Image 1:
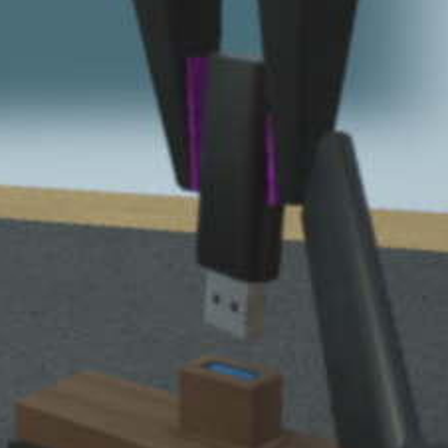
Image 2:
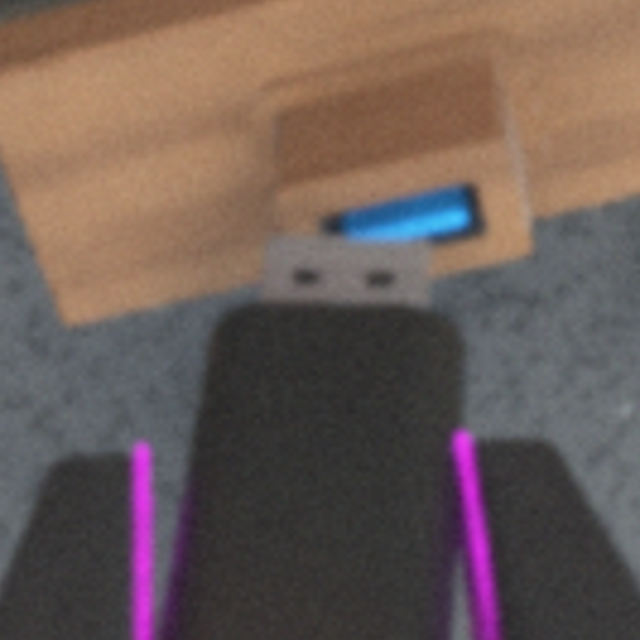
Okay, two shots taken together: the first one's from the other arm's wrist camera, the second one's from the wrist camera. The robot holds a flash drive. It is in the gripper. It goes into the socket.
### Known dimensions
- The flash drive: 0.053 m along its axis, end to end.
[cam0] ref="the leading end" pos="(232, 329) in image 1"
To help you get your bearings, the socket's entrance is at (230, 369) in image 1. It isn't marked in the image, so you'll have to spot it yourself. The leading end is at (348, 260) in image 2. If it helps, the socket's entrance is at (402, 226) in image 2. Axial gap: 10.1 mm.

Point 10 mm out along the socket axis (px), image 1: (230, 320)
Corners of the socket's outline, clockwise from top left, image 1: (196, 365), (211, 358), (264, 372), (250, 379)
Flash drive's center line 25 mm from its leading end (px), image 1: (240, 203)
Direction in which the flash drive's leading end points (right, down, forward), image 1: [-0.03, 0.98, 0.21]
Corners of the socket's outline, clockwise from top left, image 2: (315, 217), (475, 180), (490, 235), (332, 271)
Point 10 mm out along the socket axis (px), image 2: (405, 298)
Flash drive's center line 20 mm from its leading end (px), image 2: (330, 423)
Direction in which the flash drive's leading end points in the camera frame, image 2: [0.12, -0.66, 0.74]
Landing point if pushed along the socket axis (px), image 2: (348, 189)
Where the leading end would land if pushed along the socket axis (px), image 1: (231, 378)
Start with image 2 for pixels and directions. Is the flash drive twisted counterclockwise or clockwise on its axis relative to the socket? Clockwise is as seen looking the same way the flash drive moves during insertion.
Clockwise
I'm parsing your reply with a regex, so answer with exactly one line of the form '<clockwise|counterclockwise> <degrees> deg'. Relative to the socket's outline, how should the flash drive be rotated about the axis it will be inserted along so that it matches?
counterclockwise 14.7 deg
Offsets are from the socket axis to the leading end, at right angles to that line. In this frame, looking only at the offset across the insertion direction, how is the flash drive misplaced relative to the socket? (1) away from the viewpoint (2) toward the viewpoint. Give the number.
2
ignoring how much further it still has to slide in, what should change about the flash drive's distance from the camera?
make it farther
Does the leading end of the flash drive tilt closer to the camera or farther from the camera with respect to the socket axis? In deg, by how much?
0.8 degrees closer
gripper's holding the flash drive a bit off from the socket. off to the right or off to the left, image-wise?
to the left
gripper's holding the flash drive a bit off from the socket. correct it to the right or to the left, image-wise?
to the right
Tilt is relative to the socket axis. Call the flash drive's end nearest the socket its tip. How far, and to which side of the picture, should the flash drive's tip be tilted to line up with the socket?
3.7° to the left
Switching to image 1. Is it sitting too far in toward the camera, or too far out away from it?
Too far in toward the camera
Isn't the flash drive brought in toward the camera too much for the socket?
Yes
